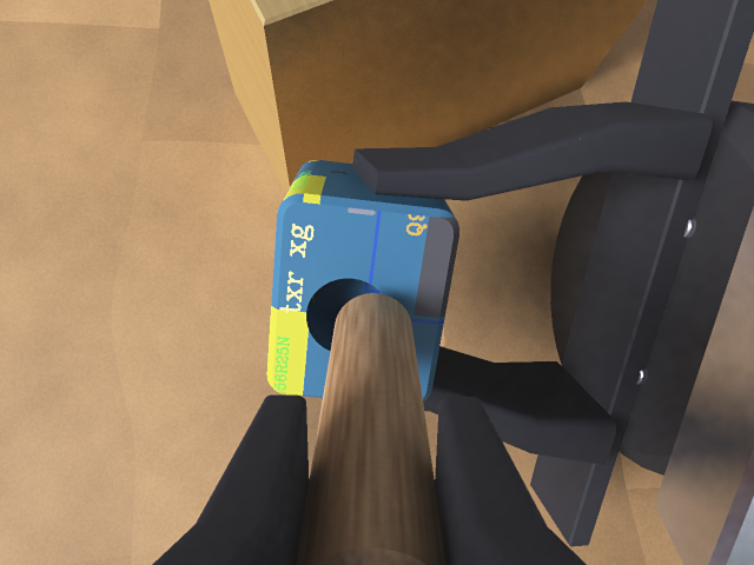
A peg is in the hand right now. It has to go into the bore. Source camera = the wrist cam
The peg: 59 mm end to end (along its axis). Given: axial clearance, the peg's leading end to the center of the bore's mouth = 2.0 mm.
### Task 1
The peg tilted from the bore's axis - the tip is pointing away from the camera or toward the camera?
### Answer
Away
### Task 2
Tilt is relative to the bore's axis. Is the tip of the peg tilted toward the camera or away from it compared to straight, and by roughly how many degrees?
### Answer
Away from the camera, 2°
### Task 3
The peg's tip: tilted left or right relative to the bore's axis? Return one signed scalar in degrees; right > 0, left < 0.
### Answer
1
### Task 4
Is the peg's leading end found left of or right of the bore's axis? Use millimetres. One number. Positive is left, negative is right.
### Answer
-4.4
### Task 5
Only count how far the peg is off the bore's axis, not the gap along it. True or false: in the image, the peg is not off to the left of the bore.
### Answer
True
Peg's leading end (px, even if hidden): [373, 326]
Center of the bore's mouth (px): [348, 317]
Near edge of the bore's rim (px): [347, 278]
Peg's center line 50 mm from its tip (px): [371, 545]
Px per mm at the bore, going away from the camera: 5.2
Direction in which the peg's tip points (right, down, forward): [0.00, -0.33, 0.94]
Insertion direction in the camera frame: [-0.03, -0.36, 0.93]
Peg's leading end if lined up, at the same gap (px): [347, 322]
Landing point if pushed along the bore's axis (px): [373, 321]
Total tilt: 2°
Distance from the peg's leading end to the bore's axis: 4.4 mm
